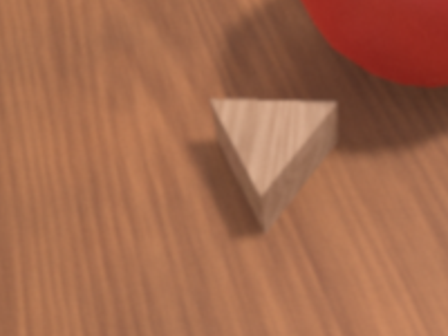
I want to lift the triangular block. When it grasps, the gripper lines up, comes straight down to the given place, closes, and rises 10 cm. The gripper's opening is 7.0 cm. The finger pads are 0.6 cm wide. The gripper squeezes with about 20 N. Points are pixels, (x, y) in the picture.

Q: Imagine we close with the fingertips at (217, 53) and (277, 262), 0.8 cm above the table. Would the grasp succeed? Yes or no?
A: Yes
